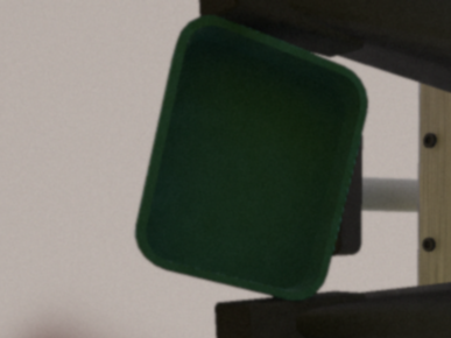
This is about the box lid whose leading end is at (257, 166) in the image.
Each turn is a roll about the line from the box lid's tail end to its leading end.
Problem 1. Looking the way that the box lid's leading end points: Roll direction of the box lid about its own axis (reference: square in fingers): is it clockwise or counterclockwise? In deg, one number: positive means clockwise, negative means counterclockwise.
-15.7

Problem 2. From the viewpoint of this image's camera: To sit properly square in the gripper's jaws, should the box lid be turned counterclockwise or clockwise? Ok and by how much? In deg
Counterclockwise, 15.7 degrees

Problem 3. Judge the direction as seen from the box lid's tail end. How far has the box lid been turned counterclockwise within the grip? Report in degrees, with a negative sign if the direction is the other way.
15.7
